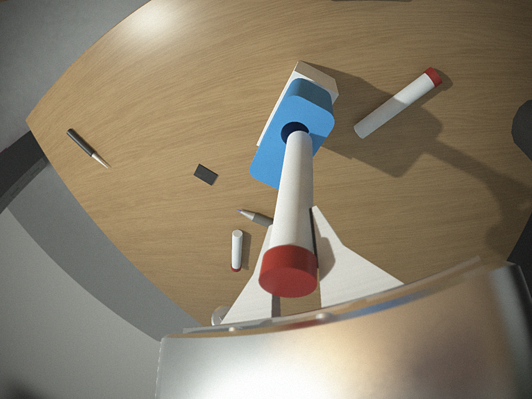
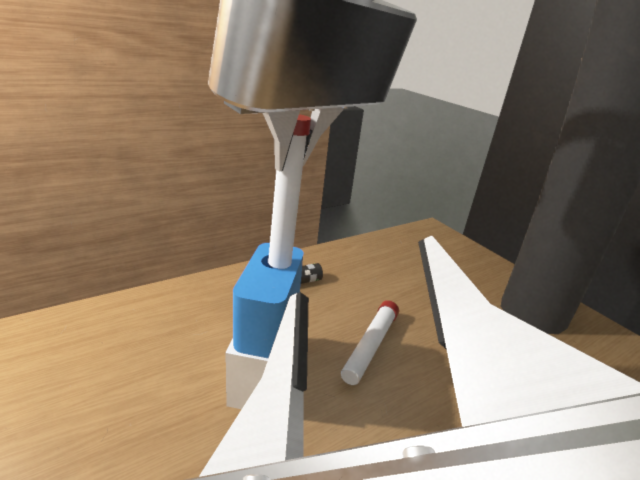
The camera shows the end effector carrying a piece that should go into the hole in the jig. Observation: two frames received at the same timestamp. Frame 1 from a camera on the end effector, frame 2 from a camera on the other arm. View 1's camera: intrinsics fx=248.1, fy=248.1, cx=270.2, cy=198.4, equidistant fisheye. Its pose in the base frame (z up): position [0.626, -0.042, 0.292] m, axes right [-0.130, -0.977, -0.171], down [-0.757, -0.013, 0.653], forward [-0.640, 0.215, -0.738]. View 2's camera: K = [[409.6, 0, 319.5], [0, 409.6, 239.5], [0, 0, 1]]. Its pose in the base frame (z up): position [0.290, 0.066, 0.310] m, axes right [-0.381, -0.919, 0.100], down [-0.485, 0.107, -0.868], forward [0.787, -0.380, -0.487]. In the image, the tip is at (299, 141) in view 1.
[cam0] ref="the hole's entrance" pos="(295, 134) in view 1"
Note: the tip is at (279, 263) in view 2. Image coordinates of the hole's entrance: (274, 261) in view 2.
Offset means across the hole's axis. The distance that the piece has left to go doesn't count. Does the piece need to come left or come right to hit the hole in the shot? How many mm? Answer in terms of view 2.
Left, 4 mm
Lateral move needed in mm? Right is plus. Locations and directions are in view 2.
-4 mm
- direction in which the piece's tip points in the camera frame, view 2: [-0.13, 0.88, 0.45]
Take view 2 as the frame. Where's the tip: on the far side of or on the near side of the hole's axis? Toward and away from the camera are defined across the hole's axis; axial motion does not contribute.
near side
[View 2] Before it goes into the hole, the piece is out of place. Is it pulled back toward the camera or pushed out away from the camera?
Pulled back
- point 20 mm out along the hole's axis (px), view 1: (292, 148)
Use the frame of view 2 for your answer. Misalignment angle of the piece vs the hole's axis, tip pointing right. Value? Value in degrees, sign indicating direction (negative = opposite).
-2
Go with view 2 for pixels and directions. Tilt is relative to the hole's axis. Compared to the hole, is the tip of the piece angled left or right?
Left.
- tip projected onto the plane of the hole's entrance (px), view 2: (279, 264)
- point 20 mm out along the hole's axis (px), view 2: (275, 239)
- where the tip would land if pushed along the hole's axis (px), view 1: (299, 141)
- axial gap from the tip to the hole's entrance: 1 mm
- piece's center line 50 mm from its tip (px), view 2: (285, 204)
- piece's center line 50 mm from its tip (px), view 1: (296, 182)
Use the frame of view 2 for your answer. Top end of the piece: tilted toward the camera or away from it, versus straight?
Away
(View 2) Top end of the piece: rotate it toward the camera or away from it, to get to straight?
Toward
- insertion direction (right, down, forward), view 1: [0.17, -0.65, 0.74]
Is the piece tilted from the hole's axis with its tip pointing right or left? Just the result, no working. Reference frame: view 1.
left
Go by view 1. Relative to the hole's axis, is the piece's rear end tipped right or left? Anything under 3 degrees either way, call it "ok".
ok
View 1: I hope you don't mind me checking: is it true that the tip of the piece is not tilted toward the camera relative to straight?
Yes
